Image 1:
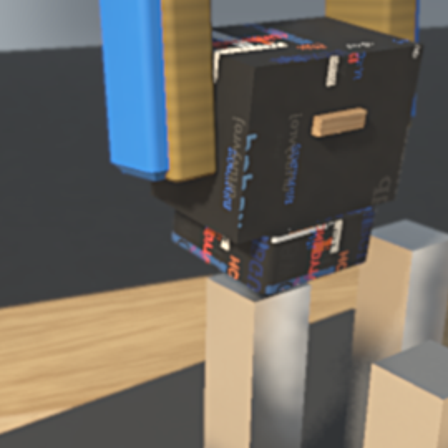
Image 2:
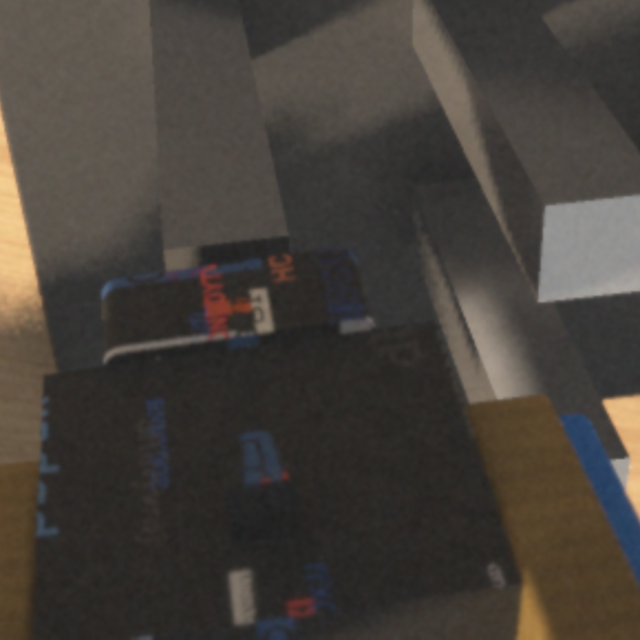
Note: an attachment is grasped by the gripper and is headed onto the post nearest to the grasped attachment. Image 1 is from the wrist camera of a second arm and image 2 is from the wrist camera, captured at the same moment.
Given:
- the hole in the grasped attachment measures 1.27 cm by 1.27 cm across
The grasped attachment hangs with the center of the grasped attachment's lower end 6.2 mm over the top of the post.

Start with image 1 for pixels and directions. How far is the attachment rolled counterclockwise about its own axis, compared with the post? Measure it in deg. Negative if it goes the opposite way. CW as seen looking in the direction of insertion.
1.2

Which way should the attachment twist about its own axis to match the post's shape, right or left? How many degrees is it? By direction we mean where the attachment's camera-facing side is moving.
Left, 1.2 degrees

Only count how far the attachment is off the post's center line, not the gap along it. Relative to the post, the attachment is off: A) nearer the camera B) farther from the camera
A

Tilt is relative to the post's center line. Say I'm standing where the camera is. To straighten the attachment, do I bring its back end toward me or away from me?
Away

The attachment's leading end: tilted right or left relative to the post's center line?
Left

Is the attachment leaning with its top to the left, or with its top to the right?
Top to the right

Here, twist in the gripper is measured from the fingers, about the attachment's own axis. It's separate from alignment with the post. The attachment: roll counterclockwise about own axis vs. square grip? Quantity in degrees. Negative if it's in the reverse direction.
-0.1
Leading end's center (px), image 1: (268, 250)
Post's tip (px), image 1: (258, 281)
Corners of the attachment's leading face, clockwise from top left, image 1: (168, 239), (273, 211), (370, 262), (263, 297)
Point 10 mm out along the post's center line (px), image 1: (260, 225)
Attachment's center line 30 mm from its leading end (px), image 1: (290, 67)
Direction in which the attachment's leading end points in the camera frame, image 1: [-0.07, 0.88, 0.47]
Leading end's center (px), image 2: (239, 348)
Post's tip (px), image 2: (231, 291)
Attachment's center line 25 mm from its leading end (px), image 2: (272, 580)
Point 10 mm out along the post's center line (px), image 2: (240, 359)
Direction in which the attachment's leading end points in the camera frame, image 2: [-0.09, -0.59, 0.80]
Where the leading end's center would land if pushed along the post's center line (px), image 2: (233, 307)
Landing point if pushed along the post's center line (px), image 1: (267, 285)
